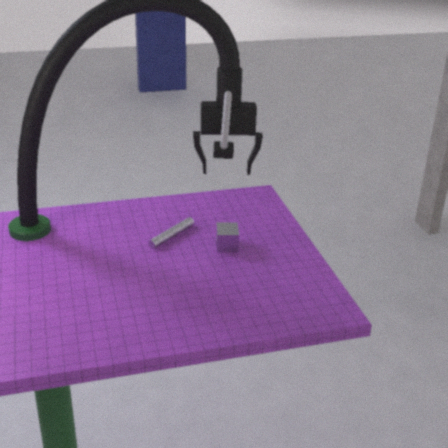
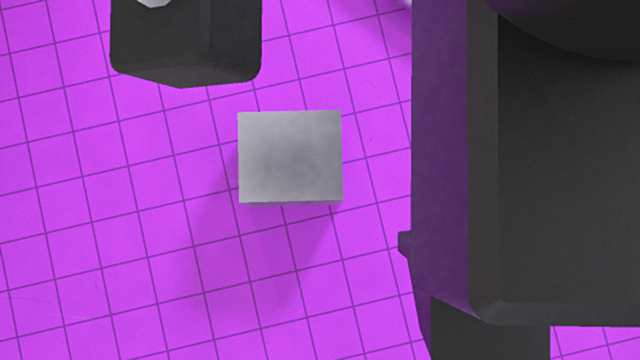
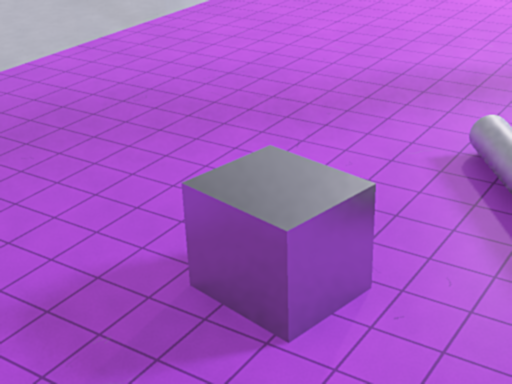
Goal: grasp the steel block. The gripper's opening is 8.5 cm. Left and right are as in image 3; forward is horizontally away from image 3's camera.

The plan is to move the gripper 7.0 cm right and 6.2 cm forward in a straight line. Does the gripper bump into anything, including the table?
No
